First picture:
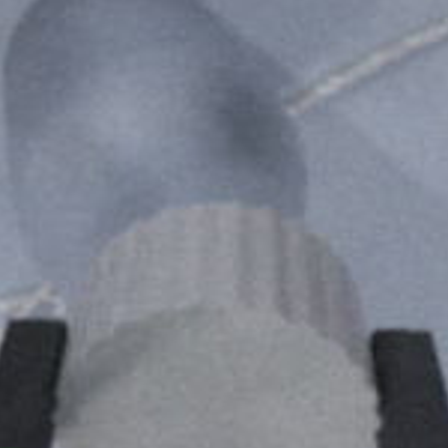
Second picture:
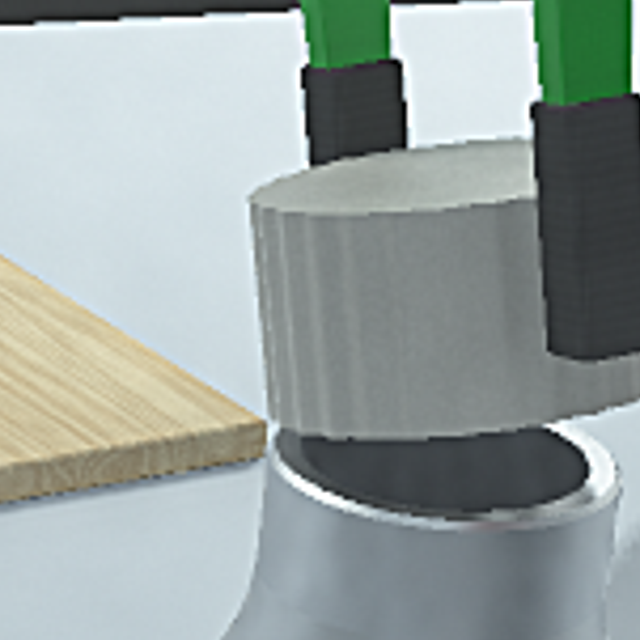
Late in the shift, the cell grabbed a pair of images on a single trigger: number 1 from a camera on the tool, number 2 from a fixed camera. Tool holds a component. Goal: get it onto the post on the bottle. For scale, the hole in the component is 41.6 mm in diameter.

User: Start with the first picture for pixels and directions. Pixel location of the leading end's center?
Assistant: [219, 323]
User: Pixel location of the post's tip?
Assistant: [208, 311]
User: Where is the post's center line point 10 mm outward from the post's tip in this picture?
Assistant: [221, 343]
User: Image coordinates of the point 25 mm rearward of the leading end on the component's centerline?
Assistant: [216, 432]
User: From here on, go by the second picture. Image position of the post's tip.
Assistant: [445, 455]
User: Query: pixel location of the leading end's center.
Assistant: [472, 392]
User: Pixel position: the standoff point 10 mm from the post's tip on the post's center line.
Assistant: [455, 373]
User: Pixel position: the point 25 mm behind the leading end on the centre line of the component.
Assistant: [456, 174]
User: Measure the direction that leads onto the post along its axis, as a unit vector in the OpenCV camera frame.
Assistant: [-0.03, 0.86, 0.51]
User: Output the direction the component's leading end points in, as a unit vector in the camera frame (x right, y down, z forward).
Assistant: [0.13, 0.93, 0.34]
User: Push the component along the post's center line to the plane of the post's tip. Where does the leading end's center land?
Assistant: [464, 454]
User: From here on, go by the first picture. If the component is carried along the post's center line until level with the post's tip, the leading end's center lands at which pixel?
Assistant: [209, 299]
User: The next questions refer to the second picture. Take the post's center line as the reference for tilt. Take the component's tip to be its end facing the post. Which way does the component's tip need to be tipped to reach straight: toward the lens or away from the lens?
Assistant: Away from the lens, by 9°.
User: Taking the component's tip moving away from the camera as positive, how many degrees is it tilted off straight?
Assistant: -9°
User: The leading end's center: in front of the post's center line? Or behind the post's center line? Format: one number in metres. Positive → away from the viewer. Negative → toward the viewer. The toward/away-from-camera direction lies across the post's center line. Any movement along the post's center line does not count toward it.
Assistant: 0.0011
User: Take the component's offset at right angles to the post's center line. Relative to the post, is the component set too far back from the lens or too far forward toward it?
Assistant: Too far back from the lens, 1.1 mm.
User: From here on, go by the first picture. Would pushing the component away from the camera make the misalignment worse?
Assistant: No
